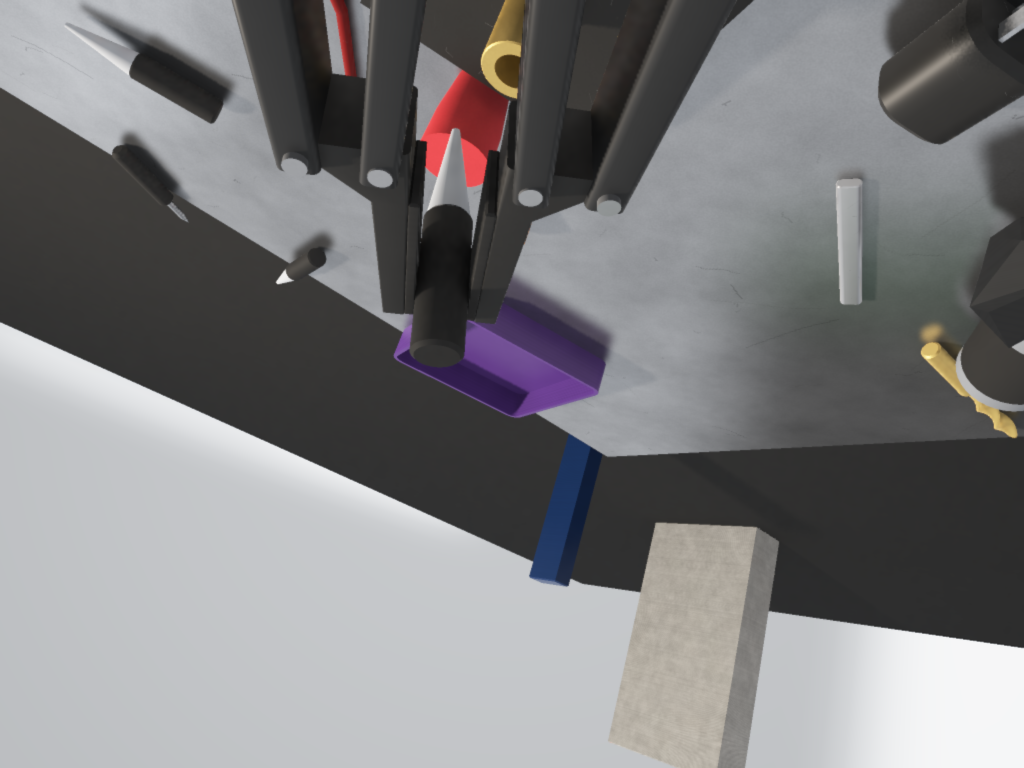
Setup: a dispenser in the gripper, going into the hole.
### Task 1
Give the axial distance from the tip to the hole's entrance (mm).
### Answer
27.1 mm

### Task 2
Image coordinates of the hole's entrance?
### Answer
(514, 72)

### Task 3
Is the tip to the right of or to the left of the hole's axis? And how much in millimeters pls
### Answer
left, 9.0 mm

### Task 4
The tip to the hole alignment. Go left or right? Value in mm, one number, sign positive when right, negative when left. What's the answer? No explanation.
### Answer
9.0

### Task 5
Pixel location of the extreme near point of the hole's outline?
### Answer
(520, 57)

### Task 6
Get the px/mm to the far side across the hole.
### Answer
2.6

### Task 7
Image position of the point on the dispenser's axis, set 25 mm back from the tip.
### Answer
(449, 201)

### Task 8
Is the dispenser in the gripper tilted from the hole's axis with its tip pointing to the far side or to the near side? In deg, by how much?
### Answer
far side, 8 degrees

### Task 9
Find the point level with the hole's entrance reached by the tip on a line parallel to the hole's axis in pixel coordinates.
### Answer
(485, 61)

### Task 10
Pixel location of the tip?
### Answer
(455, 131)
